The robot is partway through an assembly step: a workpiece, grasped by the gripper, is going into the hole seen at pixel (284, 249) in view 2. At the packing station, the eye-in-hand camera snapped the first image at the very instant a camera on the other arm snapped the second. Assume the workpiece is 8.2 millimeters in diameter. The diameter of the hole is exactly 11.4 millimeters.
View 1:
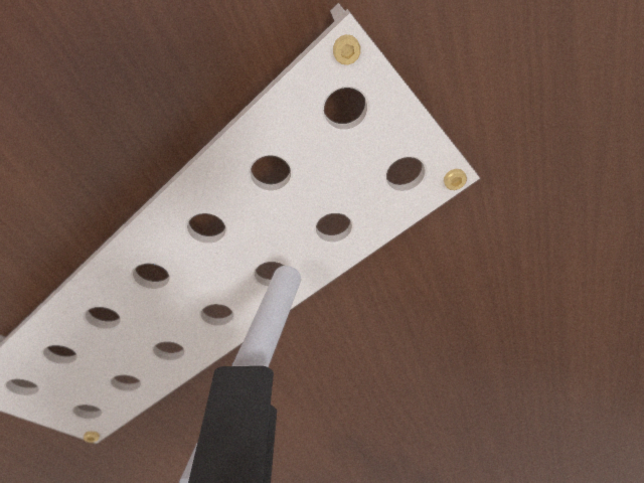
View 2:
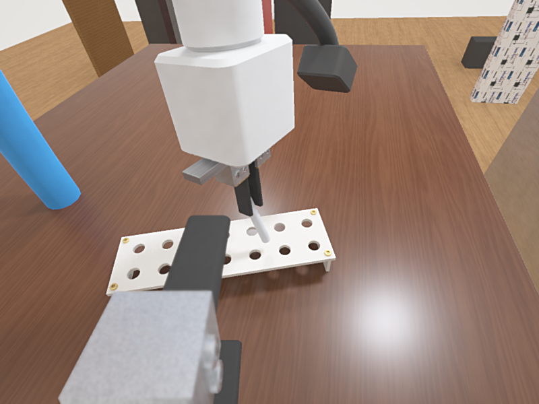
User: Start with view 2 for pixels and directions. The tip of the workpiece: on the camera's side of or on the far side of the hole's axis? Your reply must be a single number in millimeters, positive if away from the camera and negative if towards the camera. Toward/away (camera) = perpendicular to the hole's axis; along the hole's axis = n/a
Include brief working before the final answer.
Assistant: View 2: tip at (266, 240), hole at (284, 249)
View 1: tip at (288, 274), hole at (334, 228)
Let g be the gap along the axis, d the offset away from view 2's camera, and s the offset to the right in view 2
s ≈ -16.0 mm
In view 2 it looks 8.7 mm out along the axis: 0.57 g + 0.82 d + 0.04 s = 8.7
In view 1 it looks 11.0 mm out along the axis: 0.62 g - 0.7 d - 0.34 s = 11.0
Solving: g = 12.2 mm, d = 2.9 mm
=> 2.9

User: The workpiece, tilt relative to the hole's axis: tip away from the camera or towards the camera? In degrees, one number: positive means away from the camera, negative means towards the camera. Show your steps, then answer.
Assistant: Tip at (266, 240)
30 mm back along its center line: (254, 215)
If it were straight, that would be at (264, 218)
The difference has a component of 4.6 px away from the camera
At about 0.91 px/mm, that's 4.6 / 0.91 = 5.1 mm
Its tail end leans asin(5.1 / 30) = 10° that way, so its tip points towards the camera
=> -10

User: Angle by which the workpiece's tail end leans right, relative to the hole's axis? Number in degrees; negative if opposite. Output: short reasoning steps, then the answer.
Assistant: Tip at (266, 240)
30 mm back along its center line: (254, 215)
If it were straight, that would be at (264, 218)
The difference has a component of 9.9 px left
At about 1.21 px/mm, that's 9.9 / 1.21 = 8.2 mm
Its tail end leans asin(8.2 / 30) = 16° that way, so its tip points right
=> -16

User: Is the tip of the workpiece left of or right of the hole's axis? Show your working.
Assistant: Tip at (266, 240), hole at (284, 249)
Gap along the axis ≈ 12.2 mm
Pushed straight in, it lands at (267, 248)
Its miss has a component of 17.3 px left
Scale that way ≈ 1.09 px/mm
Offset = 17.3 / 1.09 = 15.9 mm
=> left

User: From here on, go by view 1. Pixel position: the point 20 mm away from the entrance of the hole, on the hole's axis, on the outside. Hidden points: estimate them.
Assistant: (342, 273)

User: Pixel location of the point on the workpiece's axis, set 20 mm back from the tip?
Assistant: (267, 326)

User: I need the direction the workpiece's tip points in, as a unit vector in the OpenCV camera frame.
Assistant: [0.23, -0.63, 0.74]

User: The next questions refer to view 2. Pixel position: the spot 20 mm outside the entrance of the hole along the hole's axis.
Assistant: (284, 236)

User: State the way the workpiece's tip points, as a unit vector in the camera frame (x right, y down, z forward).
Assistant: [0.34, 0.77, 0.55]

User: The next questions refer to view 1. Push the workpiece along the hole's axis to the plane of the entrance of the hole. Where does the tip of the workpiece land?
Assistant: (287, 248)
